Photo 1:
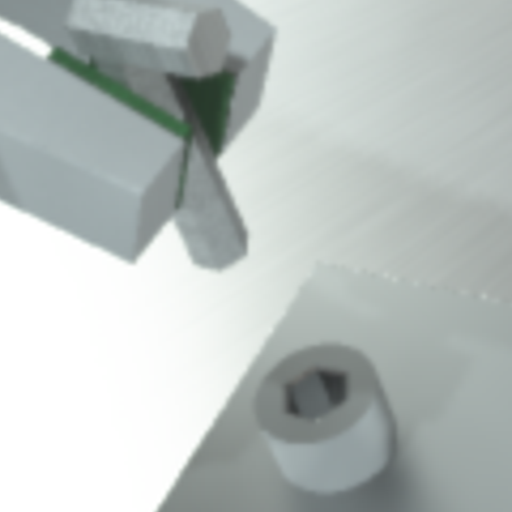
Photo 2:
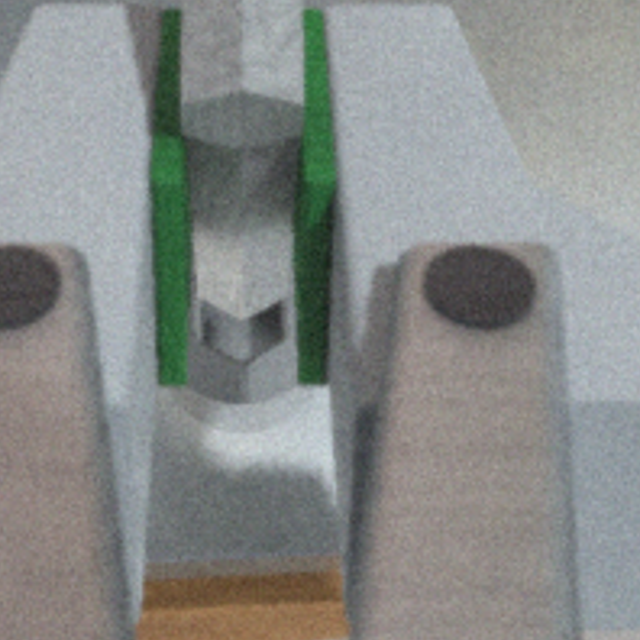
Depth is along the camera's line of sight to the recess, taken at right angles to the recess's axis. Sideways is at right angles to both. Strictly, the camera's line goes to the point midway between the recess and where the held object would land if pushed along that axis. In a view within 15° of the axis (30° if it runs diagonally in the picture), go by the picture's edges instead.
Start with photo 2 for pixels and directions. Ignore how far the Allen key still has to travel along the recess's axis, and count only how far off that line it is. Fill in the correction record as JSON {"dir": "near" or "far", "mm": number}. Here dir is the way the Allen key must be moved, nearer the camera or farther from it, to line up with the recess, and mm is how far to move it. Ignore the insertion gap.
{"dir": "far", "mm": 4.4}
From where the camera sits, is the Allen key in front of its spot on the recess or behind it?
in front
